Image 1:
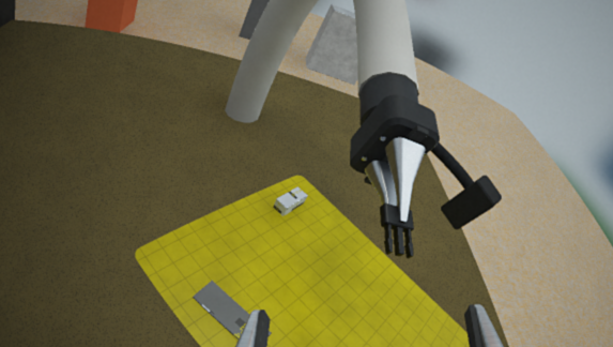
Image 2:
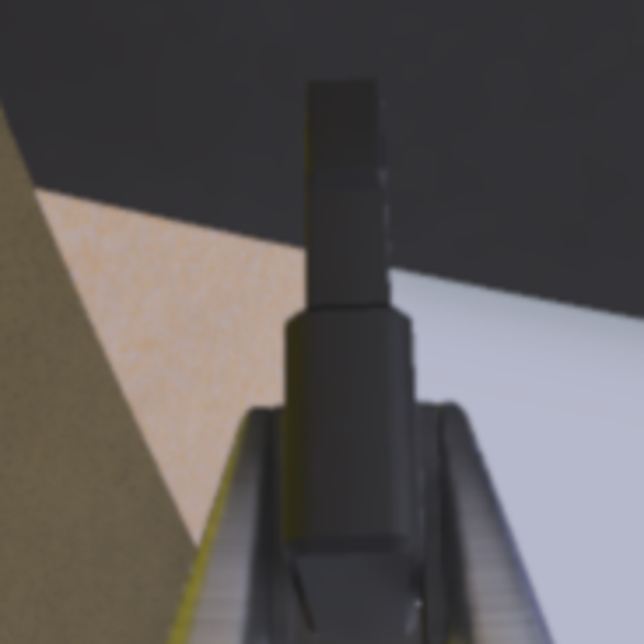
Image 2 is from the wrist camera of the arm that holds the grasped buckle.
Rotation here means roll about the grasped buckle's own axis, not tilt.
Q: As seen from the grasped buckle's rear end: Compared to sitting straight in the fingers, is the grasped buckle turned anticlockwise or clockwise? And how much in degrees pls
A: 1 deg anticlockwise
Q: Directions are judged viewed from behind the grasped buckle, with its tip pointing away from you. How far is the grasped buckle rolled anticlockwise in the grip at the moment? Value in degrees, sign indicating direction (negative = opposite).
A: 1
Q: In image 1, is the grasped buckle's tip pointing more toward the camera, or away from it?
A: Toward
